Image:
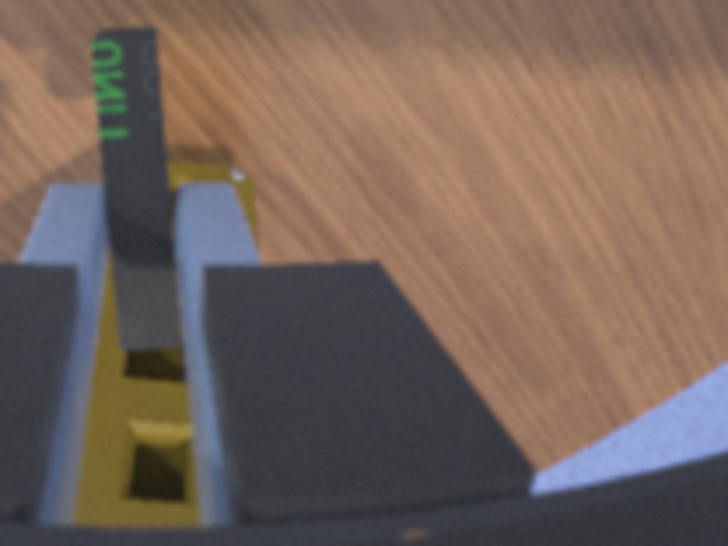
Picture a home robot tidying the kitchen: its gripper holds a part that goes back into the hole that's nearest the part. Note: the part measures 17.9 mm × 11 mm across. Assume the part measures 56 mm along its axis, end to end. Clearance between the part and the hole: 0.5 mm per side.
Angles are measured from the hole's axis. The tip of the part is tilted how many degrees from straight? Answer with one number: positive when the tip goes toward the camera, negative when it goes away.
+17°
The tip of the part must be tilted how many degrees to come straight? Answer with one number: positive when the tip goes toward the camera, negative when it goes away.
-17°
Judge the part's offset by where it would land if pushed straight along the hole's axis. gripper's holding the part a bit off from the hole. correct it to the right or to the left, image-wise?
to the right
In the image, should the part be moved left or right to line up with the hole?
Right
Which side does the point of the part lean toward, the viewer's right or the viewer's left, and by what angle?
The viewer's right, 10°
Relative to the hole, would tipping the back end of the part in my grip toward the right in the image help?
Yes
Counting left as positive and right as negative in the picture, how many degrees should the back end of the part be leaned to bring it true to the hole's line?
-10°
